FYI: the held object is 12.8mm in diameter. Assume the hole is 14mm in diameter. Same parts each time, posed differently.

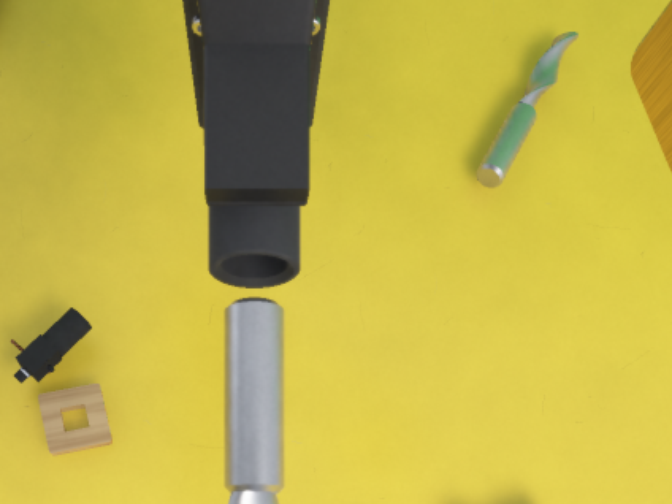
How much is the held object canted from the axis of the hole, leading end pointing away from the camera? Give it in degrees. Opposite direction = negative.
0
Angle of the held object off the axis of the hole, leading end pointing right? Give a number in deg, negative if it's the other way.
0
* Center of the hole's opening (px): (254, 271)
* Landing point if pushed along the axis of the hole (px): (254, 271)
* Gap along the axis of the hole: 7 mm

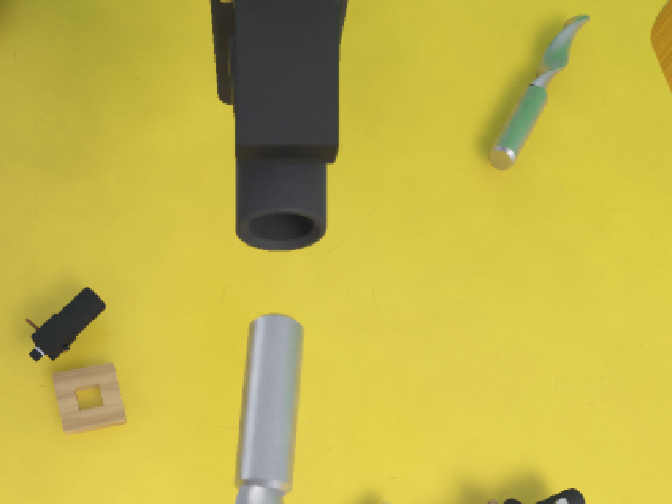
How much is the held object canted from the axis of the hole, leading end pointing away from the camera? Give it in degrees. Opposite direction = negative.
11
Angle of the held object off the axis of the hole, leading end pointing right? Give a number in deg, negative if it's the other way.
5
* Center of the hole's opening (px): (280, 232)
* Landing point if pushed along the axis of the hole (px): (277, 252)
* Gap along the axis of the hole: 16 mm

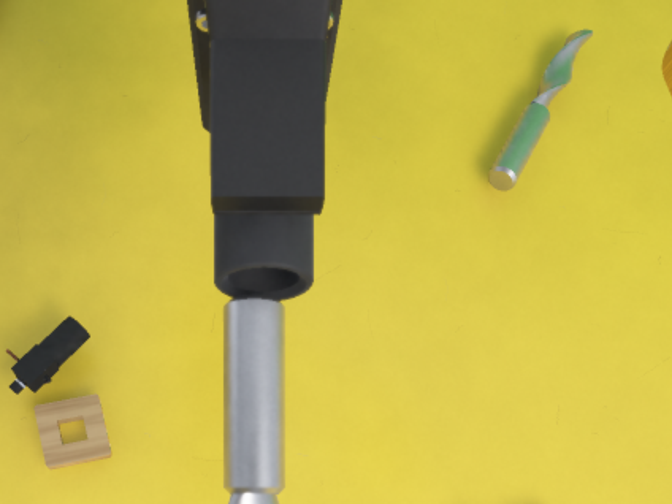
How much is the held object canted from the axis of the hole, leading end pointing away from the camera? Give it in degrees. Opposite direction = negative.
-3
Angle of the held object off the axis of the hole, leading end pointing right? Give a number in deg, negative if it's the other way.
0
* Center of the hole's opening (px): (263, 284)
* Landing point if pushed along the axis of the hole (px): (254, 297)
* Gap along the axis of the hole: 1 mm

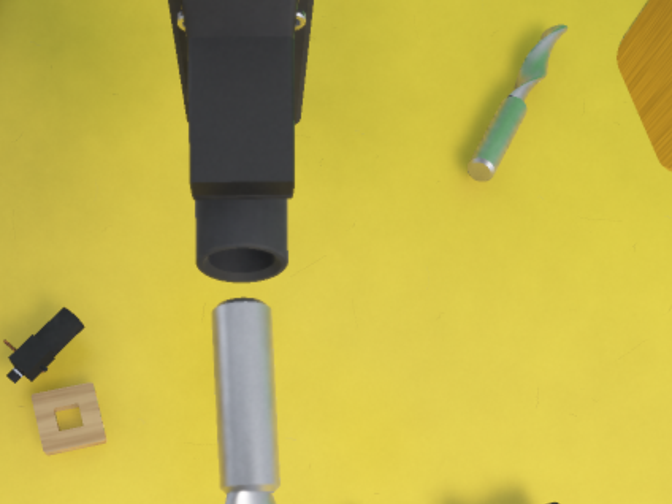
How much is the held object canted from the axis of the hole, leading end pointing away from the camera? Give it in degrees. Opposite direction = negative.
0
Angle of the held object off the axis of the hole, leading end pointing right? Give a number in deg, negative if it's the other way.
-2
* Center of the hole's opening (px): (242, 265)
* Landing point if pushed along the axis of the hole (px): (240, 265)
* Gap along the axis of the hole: 9 mm

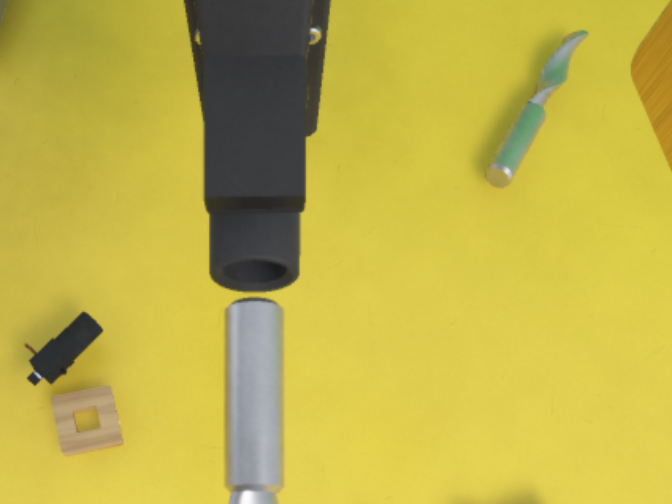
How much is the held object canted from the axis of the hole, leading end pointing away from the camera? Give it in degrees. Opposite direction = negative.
0
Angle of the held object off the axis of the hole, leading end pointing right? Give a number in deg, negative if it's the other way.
0
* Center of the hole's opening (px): (254, 276)
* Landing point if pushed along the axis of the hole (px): (254, 269)
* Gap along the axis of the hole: 8 mm

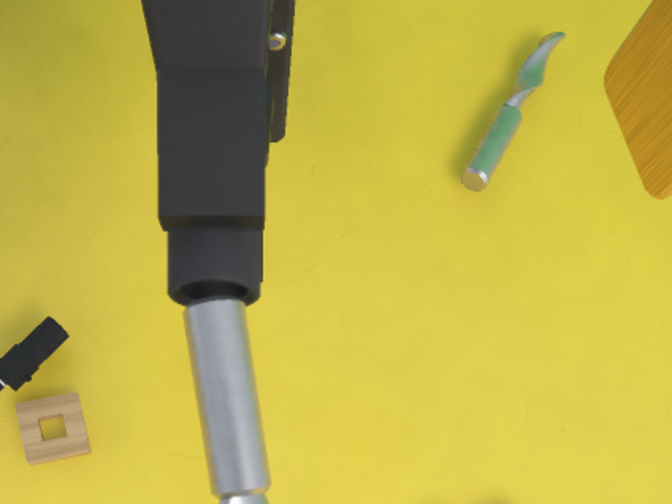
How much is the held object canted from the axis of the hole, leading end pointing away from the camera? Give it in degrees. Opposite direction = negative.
-4
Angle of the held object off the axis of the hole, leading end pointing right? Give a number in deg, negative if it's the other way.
-9
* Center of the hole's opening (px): (214, 296)
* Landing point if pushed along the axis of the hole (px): (212, 290)
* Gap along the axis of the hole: 3 mm

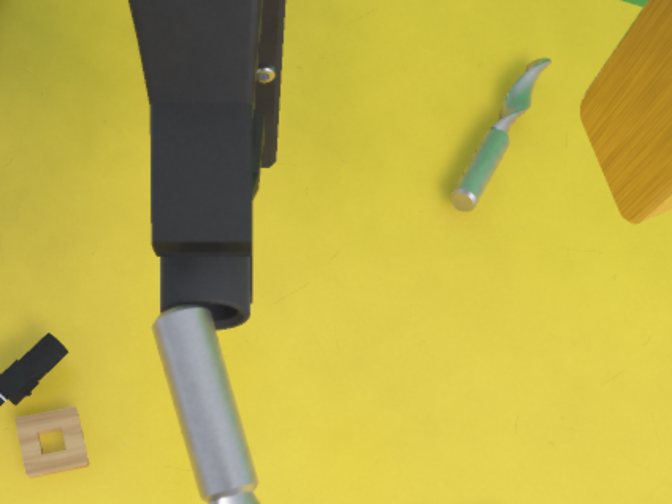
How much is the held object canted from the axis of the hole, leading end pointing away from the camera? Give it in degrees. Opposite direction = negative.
-1
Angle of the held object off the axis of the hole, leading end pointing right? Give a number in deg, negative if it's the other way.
-16
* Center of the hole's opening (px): (205, 316)
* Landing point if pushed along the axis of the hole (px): (179, 307)
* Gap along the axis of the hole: 2 mm

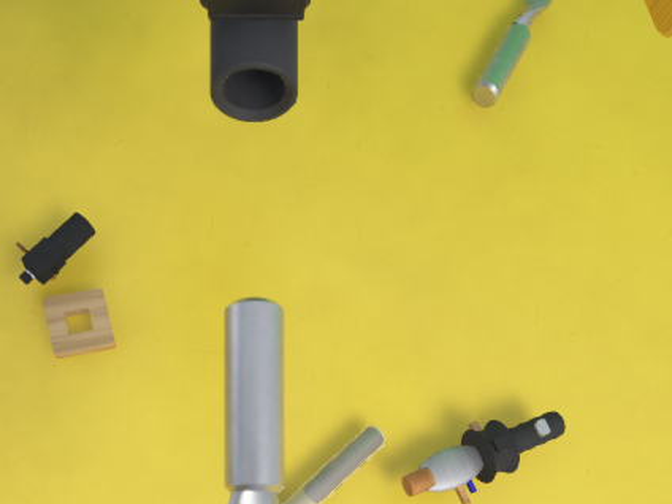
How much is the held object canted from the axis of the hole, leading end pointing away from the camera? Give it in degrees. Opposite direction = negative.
0
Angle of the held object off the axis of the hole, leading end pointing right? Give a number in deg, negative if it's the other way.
0
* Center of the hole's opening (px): (254, 95)
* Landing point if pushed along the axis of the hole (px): (254, 75)
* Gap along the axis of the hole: 48 mm
